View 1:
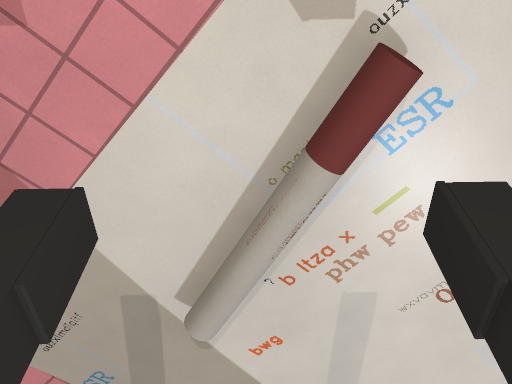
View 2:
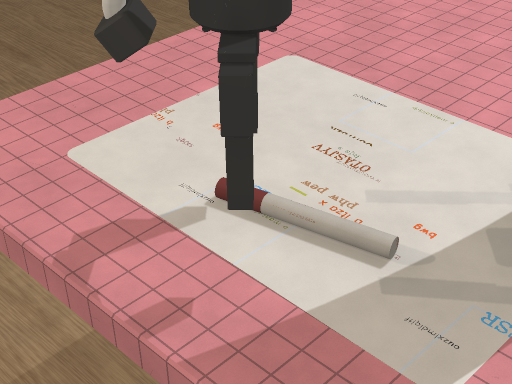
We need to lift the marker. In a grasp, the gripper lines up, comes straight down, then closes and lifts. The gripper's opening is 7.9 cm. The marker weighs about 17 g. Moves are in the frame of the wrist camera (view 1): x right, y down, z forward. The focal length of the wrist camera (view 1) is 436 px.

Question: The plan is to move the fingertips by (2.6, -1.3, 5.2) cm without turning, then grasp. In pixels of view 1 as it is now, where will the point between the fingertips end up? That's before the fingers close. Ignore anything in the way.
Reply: (331, 166)

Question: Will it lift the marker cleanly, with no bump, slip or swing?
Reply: Yes

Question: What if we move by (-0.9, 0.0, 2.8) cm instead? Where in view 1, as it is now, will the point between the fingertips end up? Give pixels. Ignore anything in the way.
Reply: (228, 206)

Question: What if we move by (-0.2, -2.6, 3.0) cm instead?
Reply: (250, 119)

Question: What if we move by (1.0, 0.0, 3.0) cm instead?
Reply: (291, 206)
